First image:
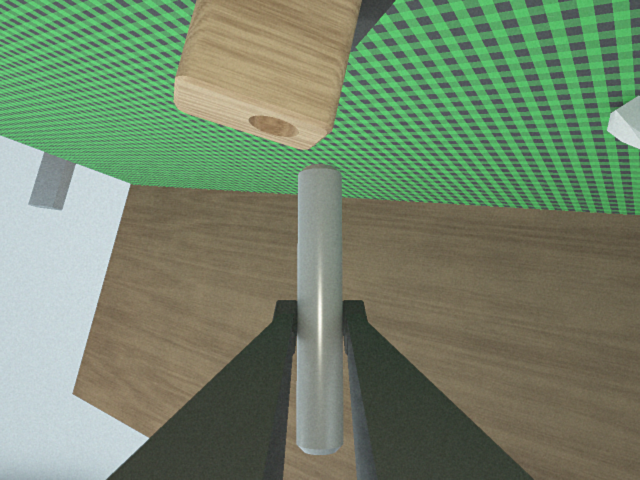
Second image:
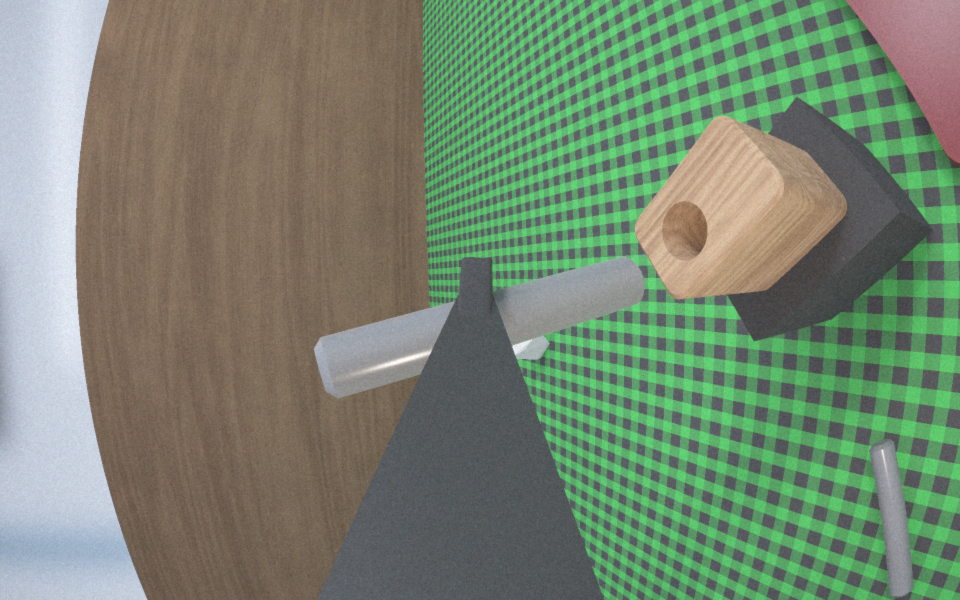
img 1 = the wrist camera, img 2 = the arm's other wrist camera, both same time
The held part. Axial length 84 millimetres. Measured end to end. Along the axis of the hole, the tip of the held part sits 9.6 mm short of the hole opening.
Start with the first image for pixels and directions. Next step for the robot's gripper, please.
Swing the held part's tail end 12° to the left and 3° away from the viewer, pivoting on its tip. Shift the held part 17.2 mm to the left. Then slide it straight in.

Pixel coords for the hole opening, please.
(273, 126)

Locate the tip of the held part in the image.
(319, 168)

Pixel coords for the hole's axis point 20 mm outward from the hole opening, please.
(259, 187)

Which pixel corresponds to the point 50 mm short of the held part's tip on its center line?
(319, 329)

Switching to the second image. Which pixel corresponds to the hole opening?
(684, 230)

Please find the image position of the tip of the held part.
(632, 279)

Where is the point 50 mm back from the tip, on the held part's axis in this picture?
(465, 329)

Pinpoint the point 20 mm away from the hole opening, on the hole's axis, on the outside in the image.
(634, 227)

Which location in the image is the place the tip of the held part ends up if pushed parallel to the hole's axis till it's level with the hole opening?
(655, 278)

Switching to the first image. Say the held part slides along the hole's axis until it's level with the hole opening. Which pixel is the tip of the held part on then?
(326, 140)
